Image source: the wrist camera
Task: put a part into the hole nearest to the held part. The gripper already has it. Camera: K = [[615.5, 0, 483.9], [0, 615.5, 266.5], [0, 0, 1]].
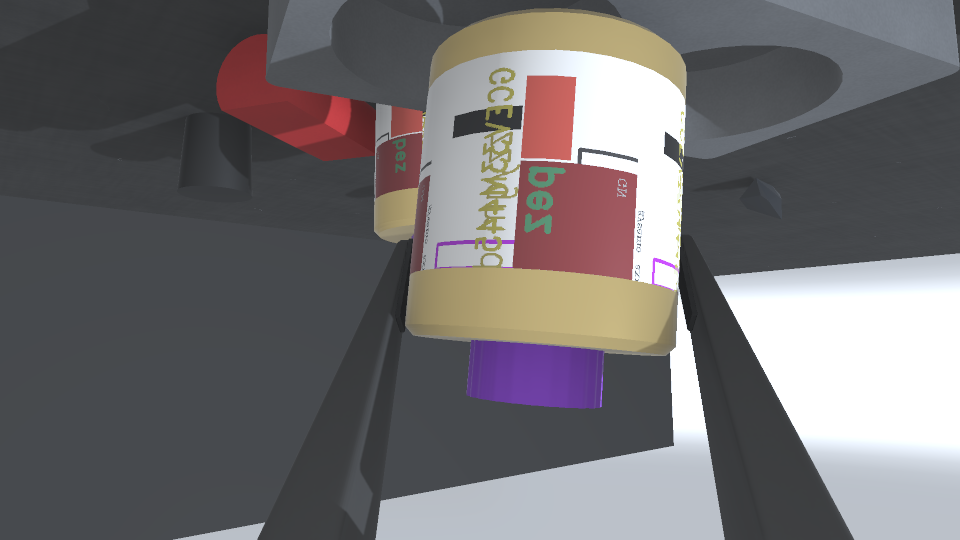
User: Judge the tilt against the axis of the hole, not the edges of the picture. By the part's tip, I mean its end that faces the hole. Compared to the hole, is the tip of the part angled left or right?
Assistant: Right.
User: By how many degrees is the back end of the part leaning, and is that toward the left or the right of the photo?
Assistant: 5°, toward the left.
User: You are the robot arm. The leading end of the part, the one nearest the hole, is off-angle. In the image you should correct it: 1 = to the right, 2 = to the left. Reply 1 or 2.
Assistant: 2
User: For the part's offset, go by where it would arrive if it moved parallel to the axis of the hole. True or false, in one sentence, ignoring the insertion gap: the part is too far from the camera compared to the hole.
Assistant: True, it is too far from the camera.
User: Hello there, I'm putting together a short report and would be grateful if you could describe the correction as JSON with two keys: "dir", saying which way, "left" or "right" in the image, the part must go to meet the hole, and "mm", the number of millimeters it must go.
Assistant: {"dir": "left", "mm": 18}
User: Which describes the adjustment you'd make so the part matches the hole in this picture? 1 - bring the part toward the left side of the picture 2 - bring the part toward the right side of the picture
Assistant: 1
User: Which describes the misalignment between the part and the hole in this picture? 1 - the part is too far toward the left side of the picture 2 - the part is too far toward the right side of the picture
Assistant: 2
